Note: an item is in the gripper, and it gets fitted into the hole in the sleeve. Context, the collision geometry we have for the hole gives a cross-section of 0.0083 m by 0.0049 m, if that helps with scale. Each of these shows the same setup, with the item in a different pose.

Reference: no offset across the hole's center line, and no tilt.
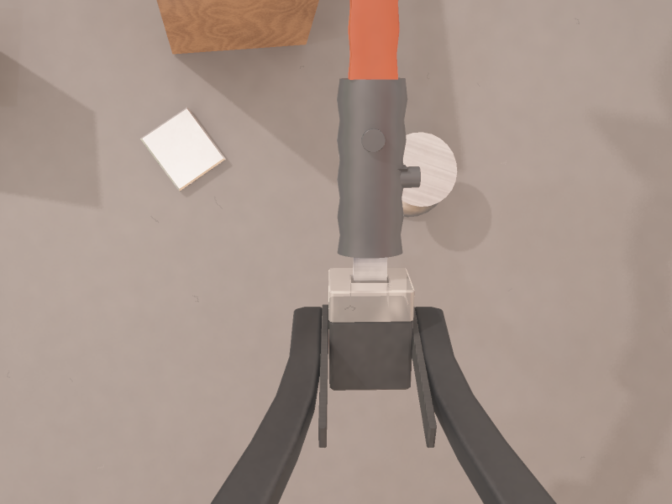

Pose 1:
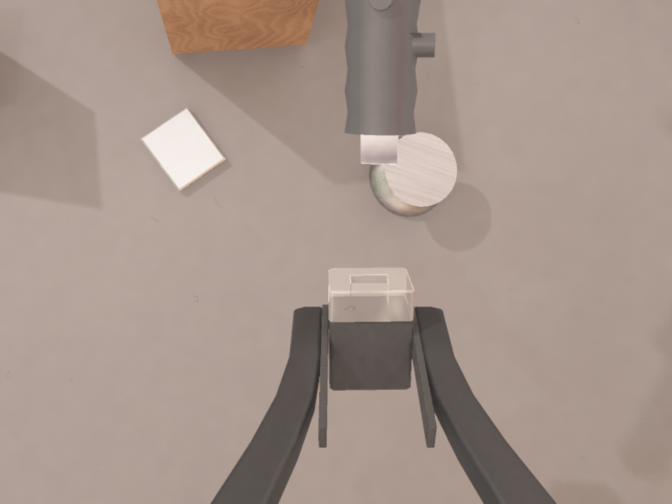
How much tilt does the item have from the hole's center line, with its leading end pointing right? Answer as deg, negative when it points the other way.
0

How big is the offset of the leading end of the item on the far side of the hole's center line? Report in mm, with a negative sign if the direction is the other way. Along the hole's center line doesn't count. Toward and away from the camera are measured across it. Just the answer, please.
-3.0

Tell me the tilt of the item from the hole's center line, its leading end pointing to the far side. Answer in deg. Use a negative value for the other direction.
0
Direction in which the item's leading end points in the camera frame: [0.00, 0.95, 0.32]
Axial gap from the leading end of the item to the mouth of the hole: 26.4 mm

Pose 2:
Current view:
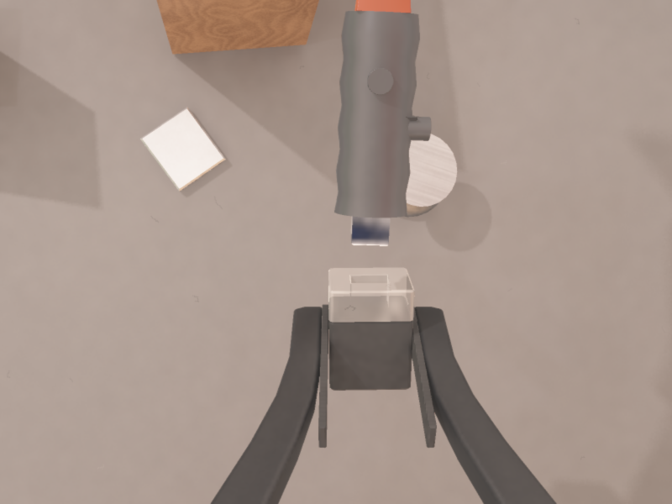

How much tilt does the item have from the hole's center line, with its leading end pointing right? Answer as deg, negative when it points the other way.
-2

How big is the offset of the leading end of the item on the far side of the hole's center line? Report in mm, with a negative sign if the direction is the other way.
-11.3

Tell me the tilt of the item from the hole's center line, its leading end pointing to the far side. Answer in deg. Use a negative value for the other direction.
-2
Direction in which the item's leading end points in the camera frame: [-0.04, 0.96, 0.28]
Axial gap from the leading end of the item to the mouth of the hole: 12.0 mm

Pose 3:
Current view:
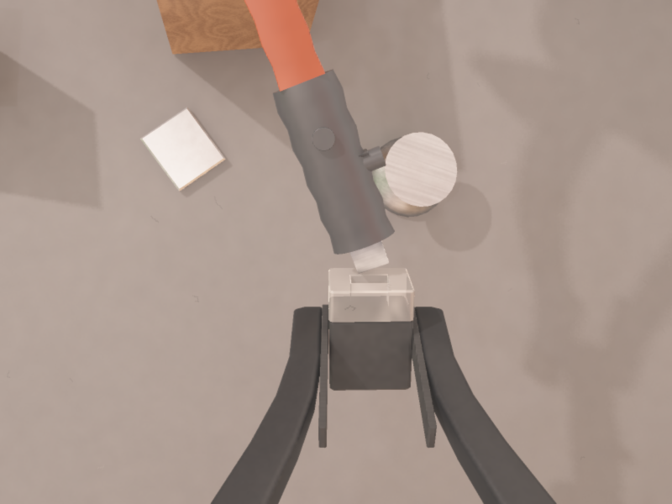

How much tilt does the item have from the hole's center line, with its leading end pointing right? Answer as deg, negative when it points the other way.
+20

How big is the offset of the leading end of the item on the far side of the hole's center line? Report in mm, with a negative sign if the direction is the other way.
+2.3

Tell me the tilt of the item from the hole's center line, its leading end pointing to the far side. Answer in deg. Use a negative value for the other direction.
+2
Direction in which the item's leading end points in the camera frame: [0.35, 0.88, 0.32]
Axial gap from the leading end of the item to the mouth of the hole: 2.3 mm

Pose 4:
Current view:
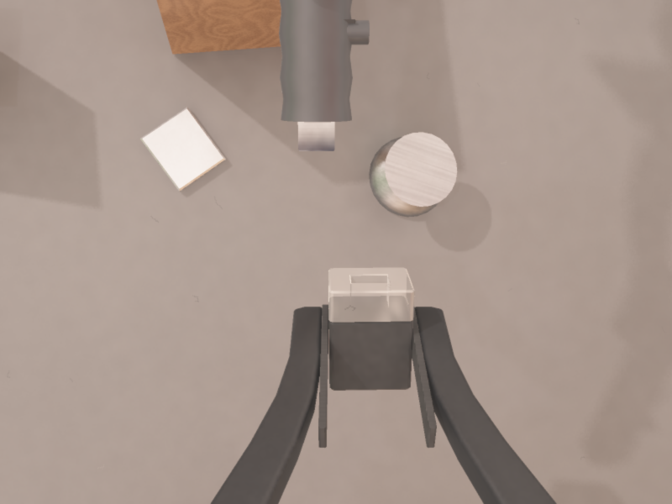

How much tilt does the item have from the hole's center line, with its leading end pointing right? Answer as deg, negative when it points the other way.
0

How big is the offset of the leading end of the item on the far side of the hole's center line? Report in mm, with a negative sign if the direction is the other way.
-2.2

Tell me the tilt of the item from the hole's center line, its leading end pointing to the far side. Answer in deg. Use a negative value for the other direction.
0
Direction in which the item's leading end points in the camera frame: [0.00, 0.95, 0.31]
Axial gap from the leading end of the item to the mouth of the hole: 28.9 mm

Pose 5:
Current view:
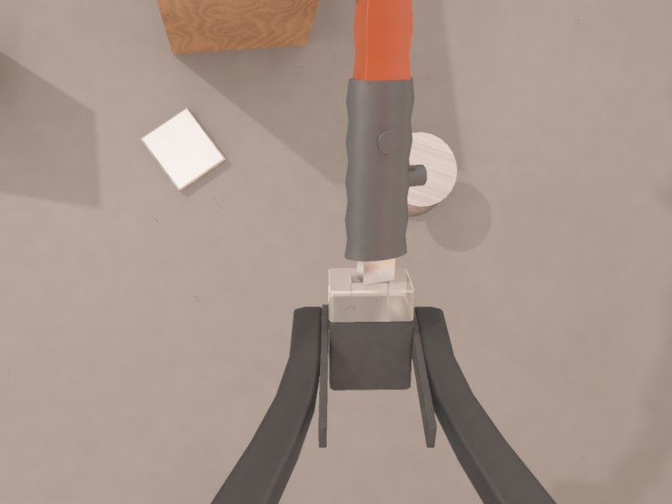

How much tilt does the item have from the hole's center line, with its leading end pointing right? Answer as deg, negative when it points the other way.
-1

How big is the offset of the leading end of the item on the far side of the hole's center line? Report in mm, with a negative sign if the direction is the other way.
-1.5

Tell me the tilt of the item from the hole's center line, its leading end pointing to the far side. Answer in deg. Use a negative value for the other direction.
+2
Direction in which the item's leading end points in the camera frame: [0.00, 0.93, 0.36]
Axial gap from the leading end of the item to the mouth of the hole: 0.4 mm

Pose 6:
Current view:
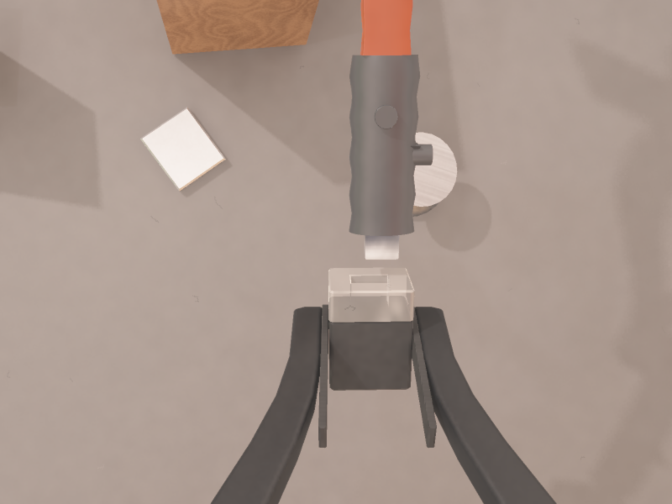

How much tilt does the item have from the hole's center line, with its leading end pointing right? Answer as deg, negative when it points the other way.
0

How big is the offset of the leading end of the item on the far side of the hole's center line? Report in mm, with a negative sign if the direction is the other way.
+1.7

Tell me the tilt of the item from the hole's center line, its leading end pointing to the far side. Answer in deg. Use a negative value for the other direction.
0
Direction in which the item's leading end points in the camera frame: [0.00, 0.95, 0.32]
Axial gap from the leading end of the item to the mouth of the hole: 4.6 mm

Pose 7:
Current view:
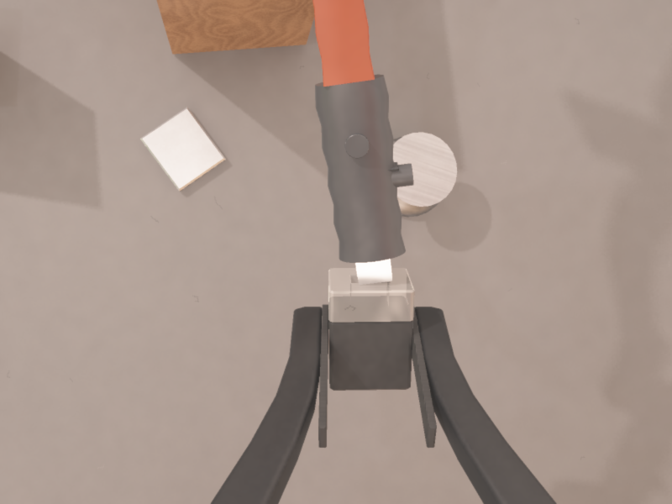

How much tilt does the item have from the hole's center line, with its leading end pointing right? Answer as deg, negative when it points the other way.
+8

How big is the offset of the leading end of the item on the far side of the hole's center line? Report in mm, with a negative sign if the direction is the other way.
-2.3

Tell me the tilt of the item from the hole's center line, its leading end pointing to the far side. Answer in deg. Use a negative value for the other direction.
+6
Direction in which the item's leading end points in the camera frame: [0.14, 0.90, 0.40]
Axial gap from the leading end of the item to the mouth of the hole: 0.8 mm
